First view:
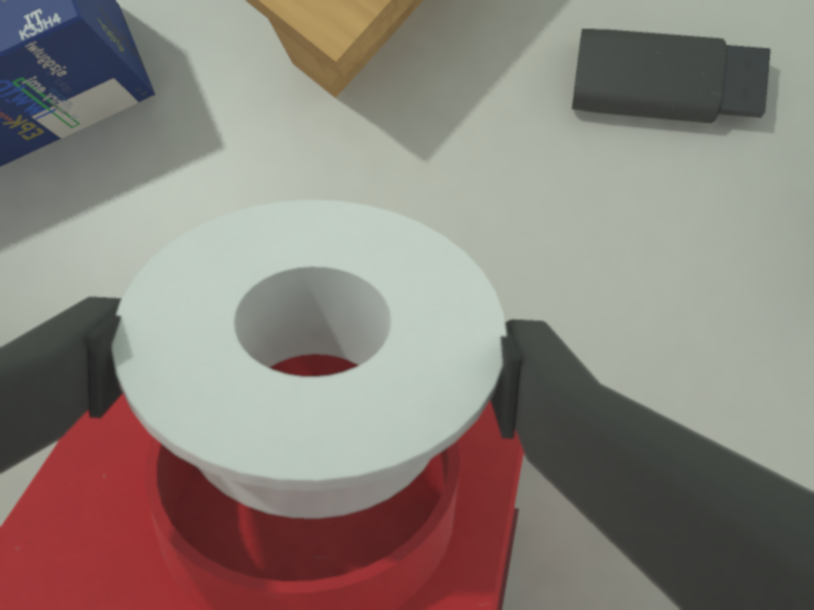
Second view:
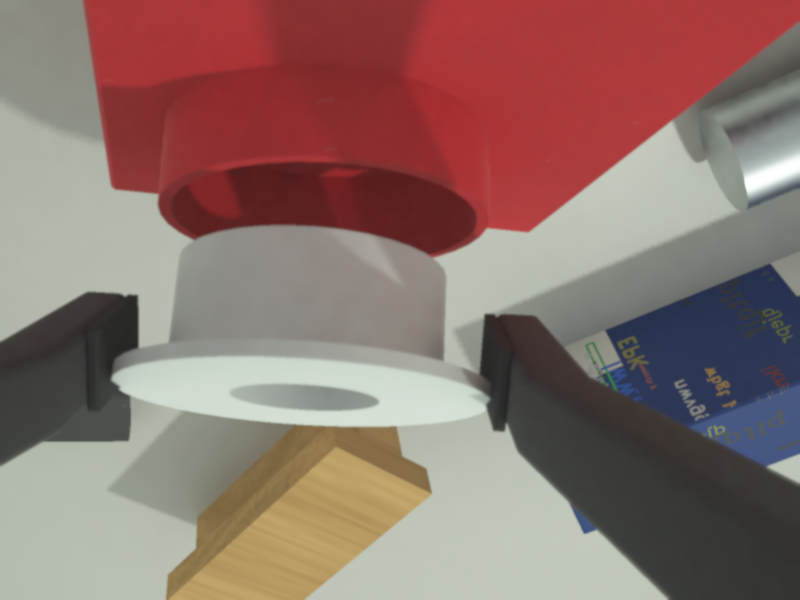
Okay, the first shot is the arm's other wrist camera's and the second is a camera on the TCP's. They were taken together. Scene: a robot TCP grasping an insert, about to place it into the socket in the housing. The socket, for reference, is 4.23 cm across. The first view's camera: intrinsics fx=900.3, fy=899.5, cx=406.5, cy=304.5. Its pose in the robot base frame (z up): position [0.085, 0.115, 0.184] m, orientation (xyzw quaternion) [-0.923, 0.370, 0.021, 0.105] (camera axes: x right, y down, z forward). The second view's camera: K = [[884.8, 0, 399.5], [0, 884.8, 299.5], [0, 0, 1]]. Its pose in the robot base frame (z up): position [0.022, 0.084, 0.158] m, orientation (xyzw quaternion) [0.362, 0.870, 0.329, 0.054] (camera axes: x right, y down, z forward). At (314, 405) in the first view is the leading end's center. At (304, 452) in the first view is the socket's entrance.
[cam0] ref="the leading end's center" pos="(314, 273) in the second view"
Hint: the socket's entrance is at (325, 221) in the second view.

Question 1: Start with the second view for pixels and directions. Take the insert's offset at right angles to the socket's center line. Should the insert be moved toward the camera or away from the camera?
toward the camera
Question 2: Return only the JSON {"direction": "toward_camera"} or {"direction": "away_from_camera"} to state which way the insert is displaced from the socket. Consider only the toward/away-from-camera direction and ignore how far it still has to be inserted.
{"direction": "away_from_camera"}
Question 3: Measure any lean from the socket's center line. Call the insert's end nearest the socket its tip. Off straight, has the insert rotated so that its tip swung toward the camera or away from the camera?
Away from the camera
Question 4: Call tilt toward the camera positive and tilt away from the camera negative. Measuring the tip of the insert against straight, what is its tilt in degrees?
-2°
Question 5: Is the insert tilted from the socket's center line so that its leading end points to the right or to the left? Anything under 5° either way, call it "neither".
neither
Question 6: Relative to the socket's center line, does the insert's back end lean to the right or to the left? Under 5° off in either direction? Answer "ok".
ok
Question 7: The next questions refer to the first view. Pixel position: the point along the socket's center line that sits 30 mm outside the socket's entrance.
(293, 298)
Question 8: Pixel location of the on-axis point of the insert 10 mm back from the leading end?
(314, 358)
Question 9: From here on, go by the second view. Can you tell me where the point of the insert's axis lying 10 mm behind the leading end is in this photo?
(309, 342)
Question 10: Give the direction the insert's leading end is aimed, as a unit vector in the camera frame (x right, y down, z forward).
[0.04, -0.96, 0.28]
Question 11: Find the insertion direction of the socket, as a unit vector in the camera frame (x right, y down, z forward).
[0.02, -0.97, 0.24]
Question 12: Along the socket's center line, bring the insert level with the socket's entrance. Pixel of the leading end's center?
(316, 228)
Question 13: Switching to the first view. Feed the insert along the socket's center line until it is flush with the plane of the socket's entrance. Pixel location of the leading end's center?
(316, 436)
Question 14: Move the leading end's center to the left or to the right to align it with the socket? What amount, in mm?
1.9 mm left
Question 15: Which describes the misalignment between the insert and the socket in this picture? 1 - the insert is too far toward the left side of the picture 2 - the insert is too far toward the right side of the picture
2
